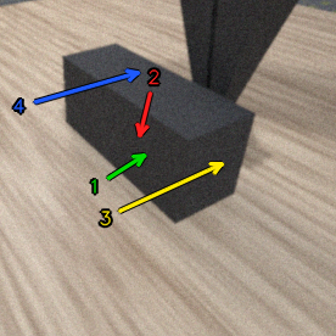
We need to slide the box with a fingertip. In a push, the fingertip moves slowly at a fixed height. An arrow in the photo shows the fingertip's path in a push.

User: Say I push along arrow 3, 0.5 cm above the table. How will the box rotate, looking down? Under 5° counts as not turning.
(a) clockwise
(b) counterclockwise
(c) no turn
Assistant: b
